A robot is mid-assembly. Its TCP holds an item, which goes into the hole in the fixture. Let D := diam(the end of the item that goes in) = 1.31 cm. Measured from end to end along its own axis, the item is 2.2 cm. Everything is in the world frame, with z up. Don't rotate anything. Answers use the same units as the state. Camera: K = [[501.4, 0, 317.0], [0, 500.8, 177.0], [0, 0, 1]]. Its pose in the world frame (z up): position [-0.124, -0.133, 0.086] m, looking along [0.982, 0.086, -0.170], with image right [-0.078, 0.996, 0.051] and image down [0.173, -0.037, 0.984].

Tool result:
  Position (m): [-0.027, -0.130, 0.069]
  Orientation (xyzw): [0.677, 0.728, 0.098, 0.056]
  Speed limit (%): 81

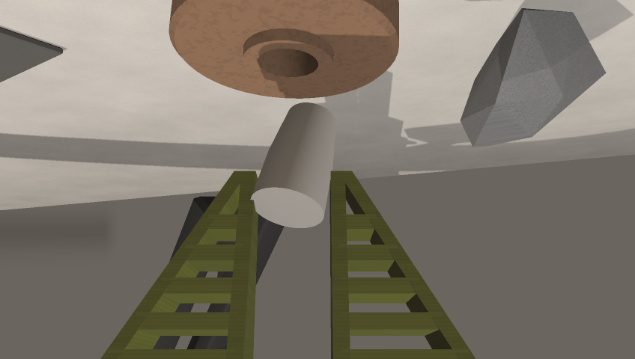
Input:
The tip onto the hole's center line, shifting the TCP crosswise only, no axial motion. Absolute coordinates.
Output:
[-0.021, -0.136, 0.069]

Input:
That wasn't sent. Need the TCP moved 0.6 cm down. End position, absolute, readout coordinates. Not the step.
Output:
[-0.027, -0.130, 0.063]
